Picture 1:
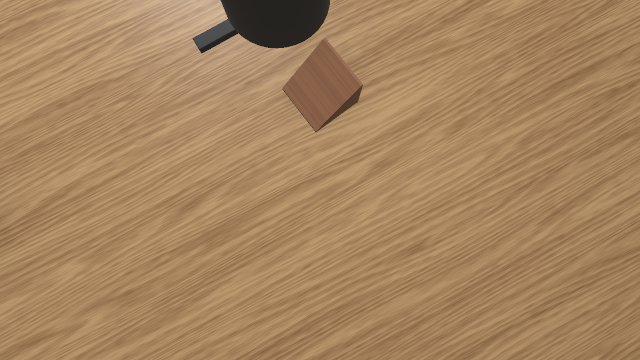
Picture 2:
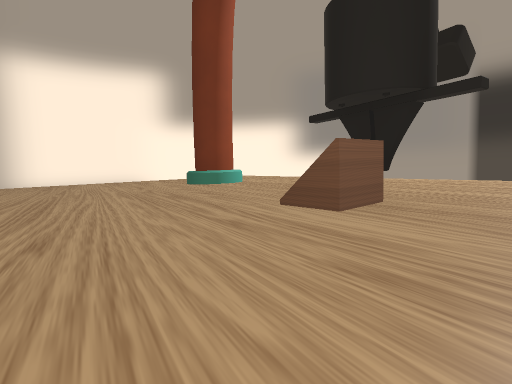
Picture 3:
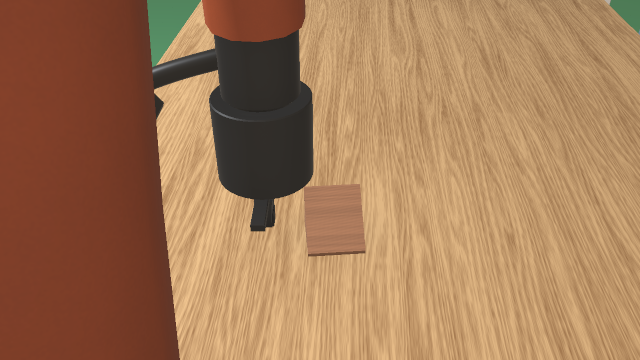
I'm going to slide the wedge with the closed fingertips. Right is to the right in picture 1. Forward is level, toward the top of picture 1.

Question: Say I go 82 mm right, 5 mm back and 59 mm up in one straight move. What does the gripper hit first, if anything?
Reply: Nothing
